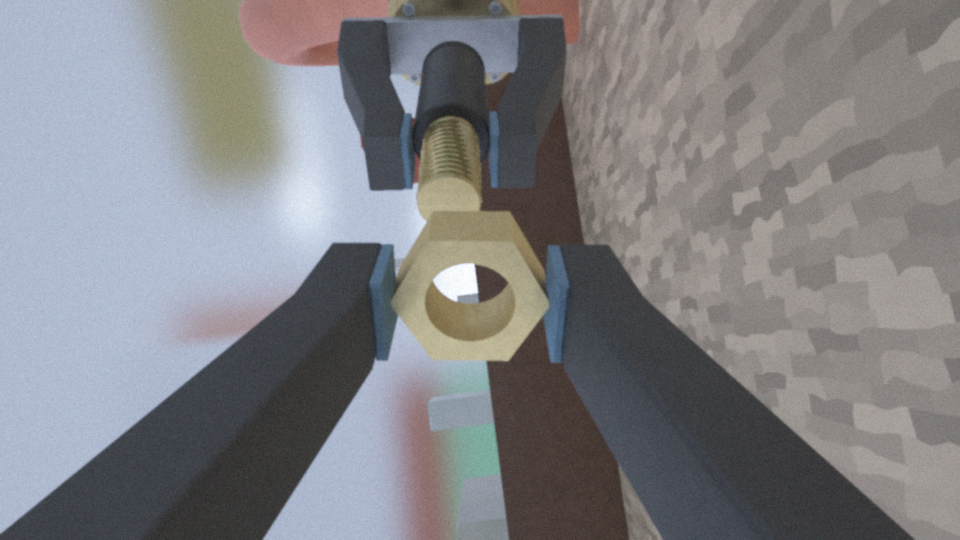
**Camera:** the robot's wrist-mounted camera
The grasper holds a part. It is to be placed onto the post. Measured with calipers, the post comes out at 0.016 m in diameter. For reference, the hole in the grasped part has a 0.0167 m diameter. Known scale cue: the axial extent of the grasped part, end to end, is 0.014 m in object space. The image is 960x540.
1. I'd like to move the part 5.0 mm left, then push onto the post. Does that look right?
Not yet. Swing the part's rear end 9° away from the camera, pivoting on its leading end. Then make that move, and push it straight on.

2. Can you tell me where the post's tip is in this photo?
(448, 204)

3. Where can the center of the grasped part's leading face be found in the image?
(471, 268)

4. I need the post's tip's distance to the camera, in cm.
14.0 cm

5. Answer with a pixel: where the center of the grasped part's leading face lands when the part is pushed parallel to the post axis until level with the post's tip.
(470, 203)

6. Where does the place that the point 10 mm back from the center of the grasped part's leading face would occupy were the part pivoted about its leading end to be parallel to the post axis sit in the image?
(471, 301)
